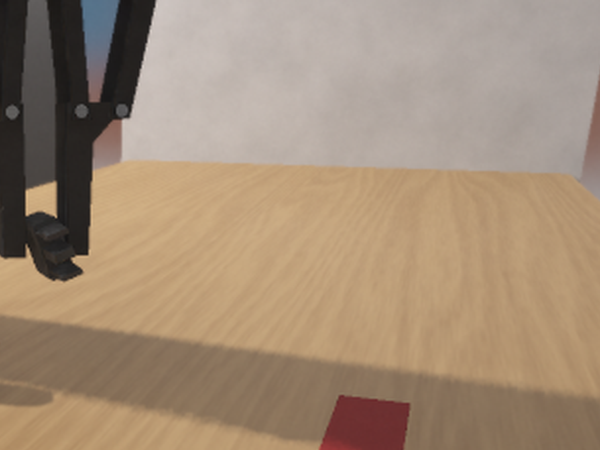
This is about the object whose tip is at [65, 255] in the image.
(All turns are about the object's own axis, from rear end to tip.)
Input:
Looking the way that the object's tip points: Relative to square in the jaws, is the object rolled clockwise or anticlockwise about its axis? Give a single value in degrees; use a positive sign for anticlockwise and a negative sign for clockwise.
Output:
-19.8
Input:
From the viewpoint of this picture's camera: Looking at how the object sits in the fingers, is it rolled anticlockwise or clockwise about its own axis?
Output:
Anticlockwise
